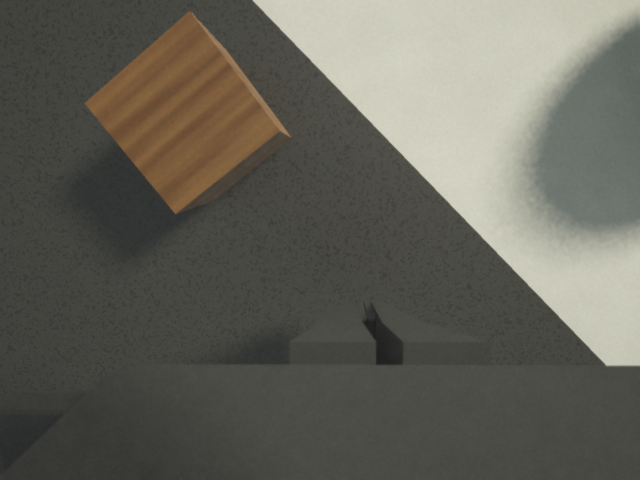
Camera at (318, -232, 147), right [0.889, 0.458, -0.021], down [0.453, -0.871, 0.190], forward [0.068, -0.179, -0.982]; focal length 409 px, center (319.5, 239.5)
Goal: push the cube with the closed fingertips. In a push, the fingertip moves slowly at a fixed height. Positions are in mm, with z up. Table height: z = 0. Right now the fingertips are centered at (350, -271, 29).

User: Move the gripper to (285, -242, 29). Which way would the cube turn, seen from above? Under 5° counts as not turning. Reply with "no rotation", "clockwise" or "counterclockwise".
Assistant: no rotation

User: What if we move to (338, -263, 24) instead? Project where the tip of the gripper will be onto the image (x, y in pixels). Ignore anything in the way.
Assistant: (339, 280)

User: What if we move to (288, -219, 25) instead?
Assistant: (255, 68)

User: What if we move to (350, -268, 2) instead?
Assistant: (360, 289)

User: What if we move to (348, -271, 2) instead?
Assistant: (350, 293)

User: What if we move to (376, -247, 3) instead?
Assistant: (451, 271)

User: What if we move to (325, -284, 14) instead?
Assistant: (276, 308)

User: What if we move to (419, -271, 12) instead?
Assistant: (529, 392)
